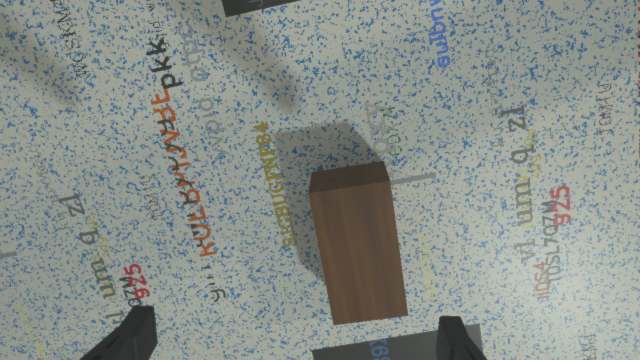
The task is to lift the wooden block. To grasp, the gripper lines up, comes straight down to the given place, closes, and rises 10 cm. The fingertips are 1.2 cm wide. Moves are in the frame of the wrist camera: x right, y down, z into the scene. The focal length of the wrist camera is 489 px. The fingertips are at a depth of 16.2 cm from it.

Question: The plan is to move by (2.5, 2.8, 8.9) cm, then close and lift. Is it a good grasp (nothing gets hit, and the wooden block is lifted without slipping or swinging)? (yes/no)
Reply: no

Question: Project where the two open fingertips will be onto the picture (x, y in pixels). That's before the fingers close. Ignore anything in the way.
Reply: (261, 327) and (443, 333)

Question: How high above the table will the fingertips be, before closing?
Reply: 2.1 cm
